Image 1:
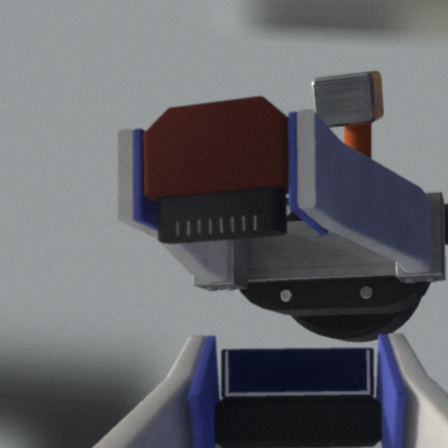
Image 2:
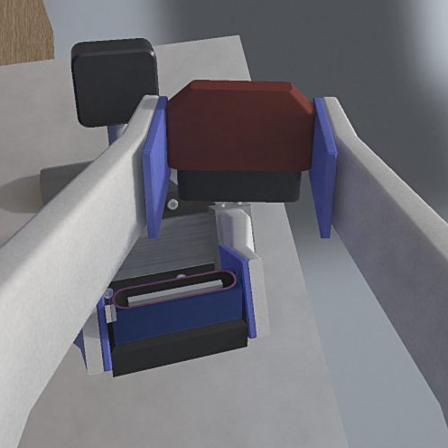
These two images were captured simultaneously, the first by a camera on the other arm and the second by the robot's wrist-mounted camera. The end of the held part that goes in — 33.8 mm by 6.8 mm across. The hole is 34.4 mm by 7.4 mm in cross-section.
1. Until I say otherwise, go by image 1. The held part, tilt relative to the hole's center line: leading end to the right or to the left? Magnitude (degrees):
Right, 1 deg
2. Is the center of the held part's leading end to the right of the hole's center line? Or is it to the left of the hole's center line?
Left
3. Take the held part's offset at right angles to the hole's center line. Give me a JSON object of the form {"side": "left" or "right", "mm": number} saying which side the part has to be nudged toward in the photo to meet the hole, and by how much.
{"side": "right", "mm": 18.6}
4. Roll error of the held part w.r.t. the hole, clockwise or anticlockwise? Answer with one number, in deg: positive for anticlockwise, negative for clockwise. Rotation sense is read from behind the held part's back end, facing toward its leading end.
-16
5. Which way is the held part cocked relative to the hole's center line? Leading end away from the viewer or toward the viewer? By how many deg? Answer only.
Away, 1 deg
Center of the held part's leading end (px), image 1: (221, 237)
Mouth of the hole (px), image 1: (297, 349)
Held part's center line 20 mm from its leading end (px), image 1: (219, 157)
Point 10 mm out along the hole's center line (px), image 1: (297, 309)
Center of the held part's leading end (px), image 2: (239, 196)
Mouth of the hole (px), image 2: (175, 288)
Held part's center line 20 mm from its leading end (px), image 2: (240, 130)
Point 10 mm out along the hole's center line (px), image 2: (174, 260)
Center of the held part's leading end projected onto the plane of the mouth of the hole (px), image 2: (238, 276)
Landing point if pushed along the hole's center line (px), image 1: (222, 350)
